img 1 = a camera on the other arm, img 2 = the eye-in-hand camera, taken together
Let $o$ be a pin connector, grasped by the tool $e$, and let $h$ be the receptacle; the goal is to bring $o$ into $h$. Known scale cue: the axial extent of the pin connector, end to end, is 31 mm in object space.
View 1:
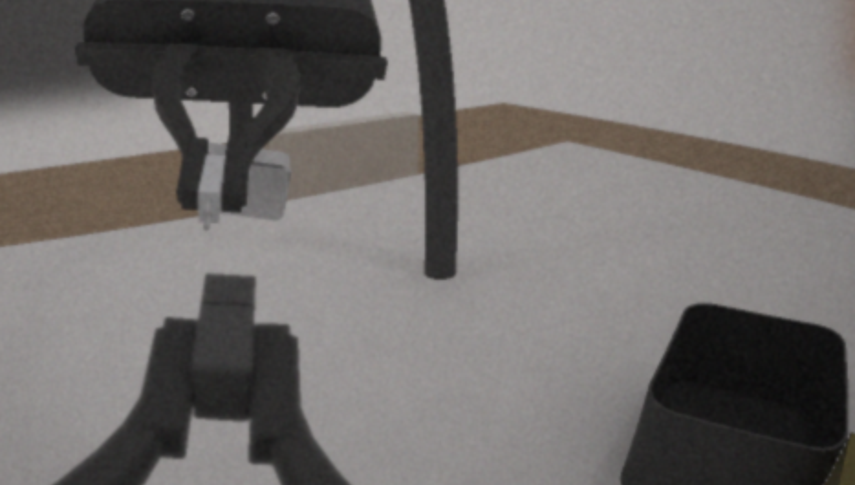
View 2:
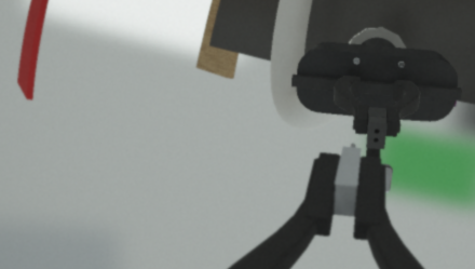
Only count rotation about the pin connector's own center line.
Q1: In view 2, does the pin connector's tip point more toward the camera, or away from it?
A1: Away

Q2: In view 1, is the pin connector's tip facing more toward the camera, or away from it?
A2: Toward

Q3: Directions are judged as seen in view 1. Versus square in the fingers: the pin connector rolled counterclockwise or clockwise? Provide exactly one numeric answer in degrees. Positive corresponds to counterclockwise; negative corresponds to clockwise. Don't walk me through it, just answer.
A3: 0
